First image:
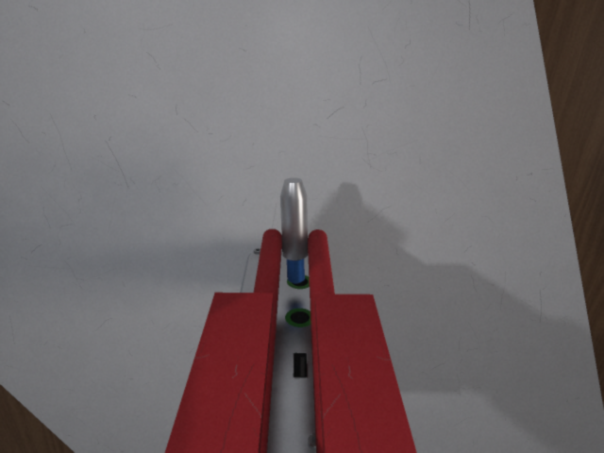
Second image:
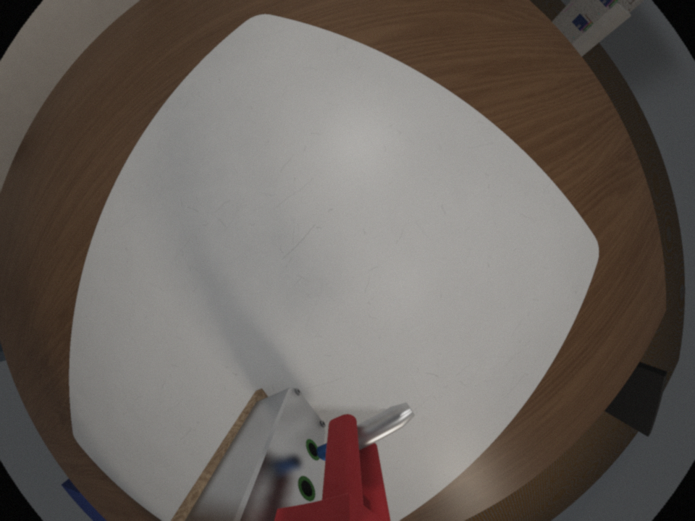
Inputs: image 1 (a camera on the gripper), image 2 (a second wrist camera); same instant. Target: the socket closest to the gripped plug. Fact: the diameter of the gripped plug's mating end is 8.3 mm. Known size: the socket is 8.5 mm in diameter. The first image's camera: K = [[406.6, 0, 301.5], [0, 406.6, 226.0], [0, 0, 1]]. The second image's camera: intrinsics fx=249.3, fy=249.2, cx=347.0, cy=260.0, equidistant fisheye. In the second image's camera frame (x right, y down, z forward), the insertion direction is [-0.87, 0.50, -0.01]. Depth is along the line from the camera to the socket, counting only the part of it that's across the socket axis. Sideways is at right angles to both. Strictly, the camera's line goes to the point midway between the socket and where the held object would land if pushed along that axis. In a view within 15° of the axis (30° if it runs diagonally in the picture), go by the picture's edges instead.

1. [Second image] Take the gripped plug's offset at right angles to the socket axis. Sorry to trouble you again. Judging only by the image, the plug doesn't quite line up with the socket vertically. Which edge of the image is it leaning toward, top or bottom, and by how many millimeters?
Bottom, 3.7 mm
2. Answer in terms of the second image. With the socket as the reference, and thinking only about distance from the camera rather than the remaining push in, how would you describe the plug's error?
Closer to the camera than the target
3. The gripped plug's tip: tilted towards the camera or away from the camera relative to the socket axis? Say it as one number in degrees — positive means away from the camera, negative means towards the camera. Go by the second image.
0
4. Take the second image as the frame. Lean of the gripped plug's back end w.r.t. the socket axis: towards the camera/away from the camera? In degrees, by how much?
0°
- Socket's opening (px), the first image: (299, 281)
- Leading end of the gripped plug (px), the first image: (296, 280)
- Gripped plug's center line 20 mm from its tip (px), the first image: (294, 242)
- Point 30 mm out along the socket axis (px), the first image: (300, 227)
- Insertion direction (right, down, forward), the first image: [-0.02, 0.90, 0.44]
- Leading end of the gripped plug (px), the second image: (320, 454)
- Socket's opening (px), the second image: (313, 449)
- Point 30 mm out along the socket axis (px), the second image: (364, 429)
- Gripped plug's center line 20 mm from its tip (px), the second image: (355, 438)
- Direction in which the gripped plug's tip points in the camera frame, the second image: [-0.84, 0.53, -0.05]
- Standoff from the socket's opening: 6.3 mm
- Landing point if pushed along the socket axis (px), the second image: (309, 458)
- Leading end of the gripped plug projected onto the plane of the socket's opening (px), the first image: (295, 291)
